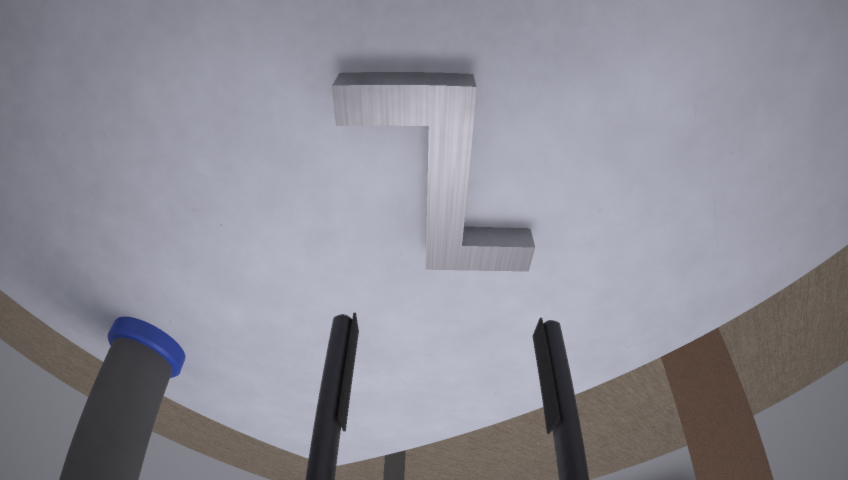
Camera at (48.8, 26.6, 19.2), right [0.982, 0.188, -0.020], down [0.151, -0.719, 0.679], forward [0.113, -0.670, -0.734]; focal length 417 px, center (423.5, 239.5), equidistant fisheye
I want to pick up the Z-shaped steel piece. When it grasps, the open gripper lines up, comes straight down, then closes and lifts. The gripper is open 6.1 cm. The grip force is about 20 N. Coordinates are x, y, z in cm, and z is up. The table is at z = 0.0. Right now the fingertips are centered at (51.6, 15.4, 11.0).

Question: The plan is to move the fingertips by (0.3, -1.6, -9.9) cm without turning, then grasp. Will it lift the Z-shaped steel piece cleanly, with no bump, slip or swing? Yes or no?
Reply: Yes
